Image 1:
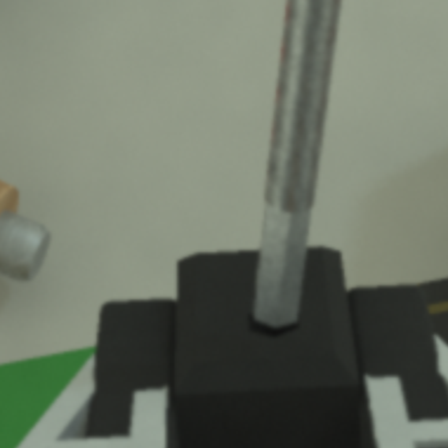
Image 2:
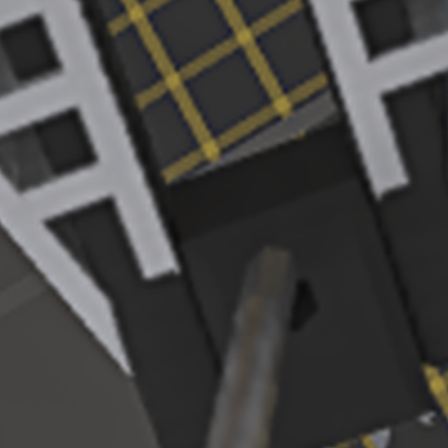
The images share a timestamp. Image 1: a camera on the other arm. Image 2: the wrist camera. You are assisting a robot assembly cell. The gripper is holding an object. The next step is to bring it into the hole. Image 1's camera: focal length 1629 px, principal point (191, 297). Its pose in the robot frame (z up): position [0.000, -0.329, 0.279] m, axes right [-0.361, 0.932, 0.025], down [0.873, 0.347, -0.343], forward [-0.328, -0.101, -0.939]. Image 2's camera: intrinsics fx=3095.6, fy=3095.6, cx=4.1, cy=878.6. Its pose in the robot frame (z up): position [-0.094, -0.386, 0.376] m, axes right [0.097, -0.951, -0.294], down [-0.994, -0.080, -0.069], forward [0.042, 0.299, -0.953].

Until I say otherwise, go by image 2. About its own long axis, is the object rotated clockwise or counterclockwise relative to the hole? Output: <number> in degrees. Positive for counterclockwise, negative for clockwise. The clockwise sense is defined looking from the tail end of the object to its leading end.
0
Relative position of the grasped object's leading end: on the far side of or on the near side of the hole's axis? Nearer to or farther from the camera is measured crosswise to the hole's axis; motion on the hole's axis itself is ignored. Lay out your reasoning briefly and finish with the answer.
Image 2: leading end at (272, 269), hole at (288, 304)
Image 1: leading end at (274, 315), hole at (273, 321)
Let g be the gap along the axis, d the offset away from image 2's camera, and s the offset to the right in image 2
s ≈ -0.5 mm
In image 2 it looks -2.6 mm out along the axis: 0.33 g + 0.94 d = -2.6
In image 1 it looks 0.4 mm out along the axis: 0.83 g + 0.56 d + 0.05 s = 0.4
Solving: g = 3.1 mm, d = -3.9 mm
=> Near side
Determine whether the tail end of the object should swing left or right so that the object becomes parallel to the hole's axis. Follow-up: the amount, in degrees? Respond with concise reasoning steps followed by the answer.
Leading end at (272, 269)
30 mm back along its center line: (239, 435)
If it were straight, that would be at (309, 422)
The difference has a component of 71.3 px left
At about 16.3 px/mm, that's 71.3 / 16.3 = 4.4 mm
Its tail end leans asin(4.4 / 30) = 8° that way, so its leading end points right
=> Right, 8 deg
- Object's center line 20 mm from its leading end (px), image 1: (305, 70)
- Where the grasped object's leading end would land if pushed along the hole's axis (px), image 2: (269, 254)
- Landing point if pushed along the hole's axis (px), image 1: (276, 350)
